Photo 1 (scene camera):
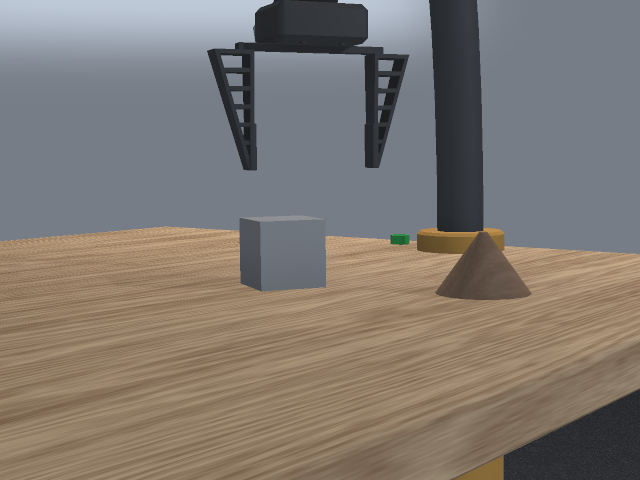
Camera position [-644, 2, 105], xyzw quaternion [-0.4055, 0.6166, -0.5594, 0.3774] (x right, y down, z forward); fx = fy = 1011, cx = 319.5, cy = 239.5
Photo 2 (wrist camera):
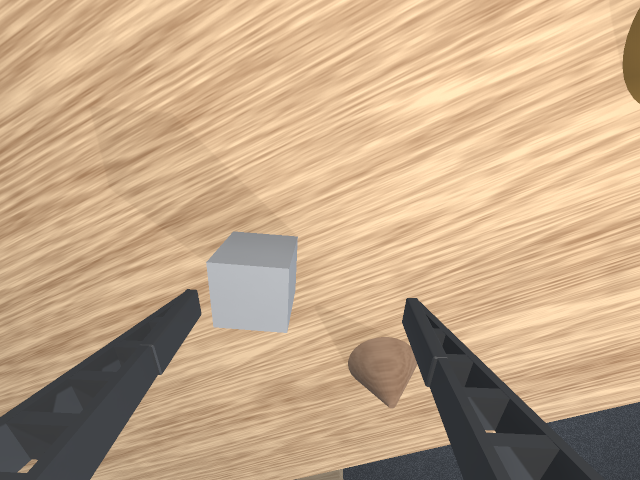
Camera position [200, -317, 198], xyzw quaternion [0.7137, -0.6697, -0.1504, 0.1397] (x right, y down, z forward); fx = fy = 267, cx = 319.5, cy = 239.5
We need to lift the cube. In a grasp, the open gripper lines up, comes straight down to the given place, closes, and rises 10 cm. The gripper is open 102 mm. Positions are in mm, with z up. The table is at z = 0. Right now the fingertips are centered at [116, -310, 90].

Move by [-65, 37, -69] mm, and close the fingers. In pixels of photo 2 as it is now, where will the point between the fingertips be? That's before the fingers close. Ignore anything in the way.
[262, 315]

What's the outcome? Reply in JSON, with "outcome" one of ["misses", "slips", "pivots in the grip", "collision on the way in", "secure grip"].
{"outcome": "misses"}

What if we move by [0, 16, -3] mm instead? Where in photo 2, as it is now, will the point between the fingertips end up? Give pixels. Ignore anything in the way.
[270, 301]

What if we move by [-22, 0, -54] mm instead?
[307, 284]
